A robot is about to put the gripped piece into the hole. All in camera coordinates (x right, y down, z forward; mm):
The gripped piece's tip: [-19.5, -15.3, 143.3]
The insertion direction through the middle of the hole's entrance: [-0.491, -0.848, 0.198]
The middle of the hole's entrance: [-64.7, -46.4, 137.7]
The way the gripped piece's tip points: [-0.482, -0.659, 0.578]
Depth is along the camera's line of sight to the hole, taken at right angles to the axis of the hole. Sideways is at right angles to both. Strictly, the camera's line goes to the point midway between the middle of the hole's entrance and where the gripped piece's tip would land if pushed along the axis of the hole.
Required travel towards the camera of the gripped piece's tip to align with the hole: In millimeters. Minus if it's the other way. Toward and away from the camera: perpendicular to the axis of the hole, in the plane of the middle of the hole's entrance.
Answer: +11.3

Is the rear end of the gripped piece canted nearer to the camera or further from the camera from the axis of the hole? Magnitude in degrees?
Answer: 24.5 degrees nearer

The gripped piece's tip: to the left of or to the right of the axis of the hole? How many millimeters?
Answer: 25.8 mm right
